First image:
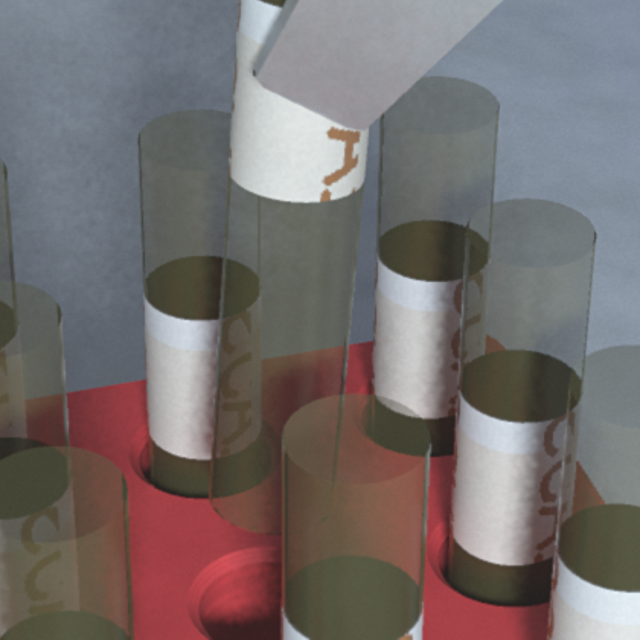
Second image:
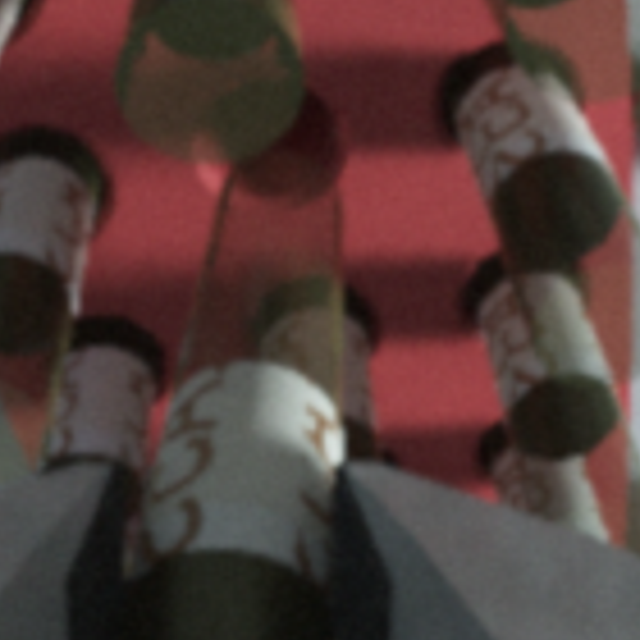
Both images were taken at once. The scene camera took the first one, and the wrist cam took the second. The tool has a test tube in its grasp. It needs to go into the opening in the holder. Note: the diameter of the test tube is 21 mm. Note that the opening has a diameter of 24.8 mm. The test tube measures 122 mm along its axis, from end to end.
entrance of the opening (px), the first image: (270, 600)
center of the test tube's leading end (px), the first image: (271, 502)
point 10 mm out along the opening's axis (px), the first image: (270, 555)
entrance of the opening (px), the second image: (270, 145)
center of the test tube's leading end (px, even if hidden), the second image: (280, 206)
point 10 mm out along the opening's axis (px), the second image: (272, 171)
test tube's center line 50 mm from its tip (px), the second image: (258, 381)
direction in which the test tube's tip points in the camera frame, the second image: [0.09, -0.63, 0.77]
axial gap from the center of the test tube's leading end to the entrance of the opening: 22.3 mm
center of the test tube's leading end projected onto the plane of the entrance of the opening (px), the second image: (276, 144)
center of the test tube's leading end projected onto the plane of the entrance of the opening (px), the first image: (271, 604)

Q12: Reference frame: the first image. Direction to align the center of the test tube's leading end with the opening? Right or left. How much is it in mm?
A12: left, 0.2 mm

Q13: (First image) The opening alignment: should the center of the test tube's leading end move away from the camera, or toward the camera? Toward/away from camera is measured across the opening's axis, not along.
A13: away

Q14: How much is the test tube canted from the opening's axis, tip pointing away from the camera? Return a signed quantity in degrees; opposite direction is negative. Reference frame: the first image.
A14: -5.4

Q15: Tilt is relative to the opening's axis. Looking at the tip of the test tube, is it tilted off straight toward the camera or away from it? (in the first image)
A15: Toward

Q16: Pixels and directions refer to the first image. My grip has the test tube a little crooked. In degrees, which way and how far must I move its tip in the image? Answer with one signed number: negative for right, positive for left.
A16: -3.7°

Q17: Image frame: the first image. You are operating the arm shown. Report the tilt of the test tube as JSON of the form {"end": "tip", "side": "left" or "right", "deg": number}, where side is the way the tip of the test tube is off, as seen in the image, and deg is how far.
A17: {"end": "tip", "side": "left", "deg": 3.7}

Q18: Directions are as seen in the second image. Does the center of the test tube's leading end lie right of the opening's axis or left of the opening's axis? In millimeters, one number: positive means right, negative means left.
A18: 1.0

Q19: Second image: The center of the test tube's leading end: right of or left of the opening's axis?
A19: right
